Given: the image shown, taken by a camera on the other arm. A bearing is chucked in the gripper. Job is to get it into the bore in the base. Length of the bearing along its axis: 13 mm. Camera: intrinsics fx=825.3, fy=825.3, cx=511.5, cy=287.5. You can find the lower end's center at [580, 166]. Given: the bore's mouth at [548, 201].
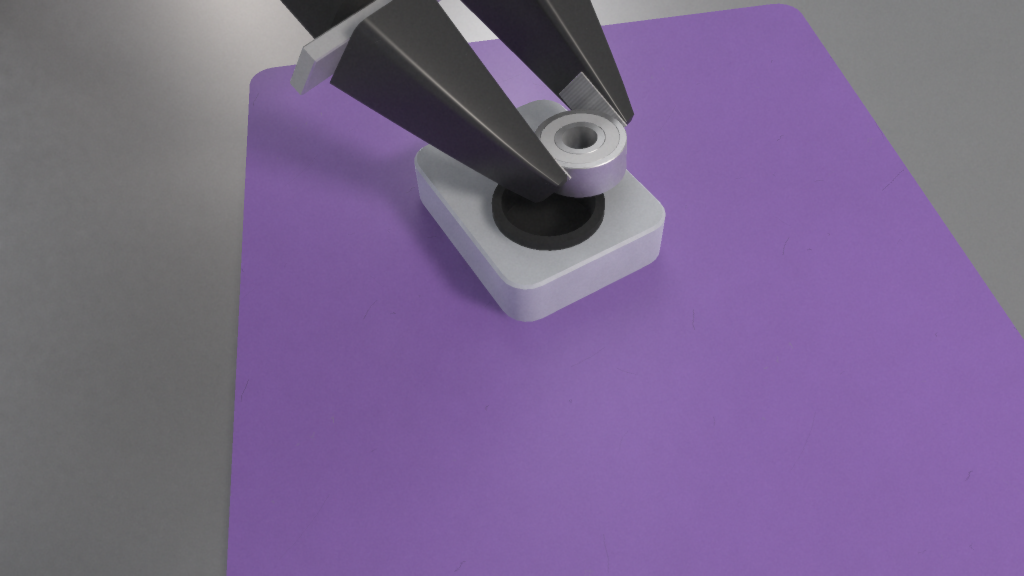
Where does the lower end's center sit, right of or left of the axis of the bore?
Right
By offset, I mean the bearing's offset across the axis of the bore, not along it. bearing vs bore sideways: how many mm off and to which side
11.2 mm, right
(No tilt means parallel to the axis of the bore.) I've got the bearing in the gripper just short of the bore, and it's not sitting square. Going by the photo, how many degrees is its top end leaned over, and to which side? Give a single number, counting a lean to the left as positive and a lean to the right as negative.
3°
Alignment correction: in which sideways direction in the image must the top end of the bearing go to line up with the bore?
Right
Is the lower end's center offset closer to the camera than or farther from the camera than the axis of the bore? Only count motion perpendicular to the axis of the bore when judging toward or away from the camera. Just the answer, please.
Farther
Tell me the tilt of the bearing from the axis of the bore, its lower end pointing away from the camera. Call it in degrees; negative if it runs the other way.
-3
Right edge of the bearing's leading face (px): [626, 165]
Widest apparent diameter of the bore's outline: 94 px
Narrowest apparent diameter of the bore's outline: 67 px
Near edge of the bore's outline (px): [546, 236]
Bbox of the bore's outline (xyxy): [501, 168, 595, 236]
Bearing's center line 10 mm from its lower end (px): [579, 144]
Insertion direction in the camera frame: [0.03, 0.62, 0.78]
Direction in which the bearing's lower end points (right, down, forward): [0.08, 0.66, 0.75]
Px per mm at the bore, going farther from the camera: 2.0
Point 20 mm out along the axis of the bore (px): [548, 159]
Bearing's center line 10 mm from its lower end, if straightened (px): [581, 145]
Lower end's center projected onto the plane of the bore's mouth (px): [580, 172]
